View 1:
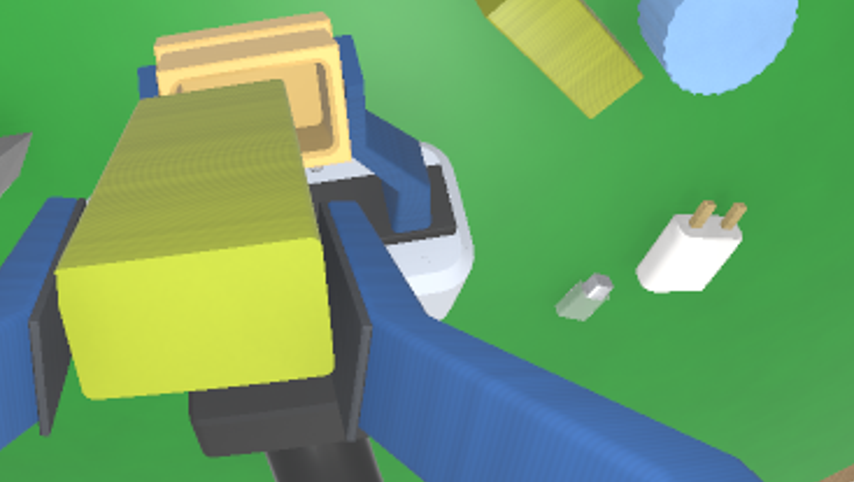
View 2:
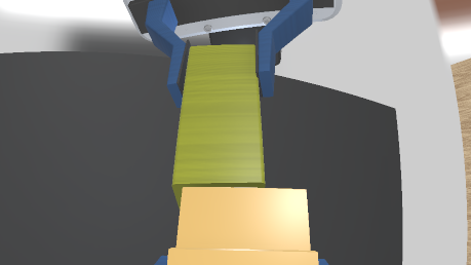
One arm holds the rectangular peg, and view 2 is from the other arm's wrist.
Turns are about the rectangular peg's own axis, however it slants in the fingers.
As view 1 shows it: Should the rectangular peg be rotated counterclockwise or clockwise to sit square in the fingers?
Clockwise
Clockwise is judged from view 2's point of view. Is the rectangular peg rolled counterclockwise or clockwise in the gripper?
Clockwise
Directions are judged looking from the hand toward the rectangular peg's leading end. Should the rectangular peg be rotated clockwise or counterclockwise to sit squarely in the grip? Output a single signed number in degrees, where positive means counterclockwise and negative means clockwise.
-10
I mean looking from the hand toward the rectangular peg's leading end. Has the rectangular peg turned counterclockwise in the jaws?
Yes
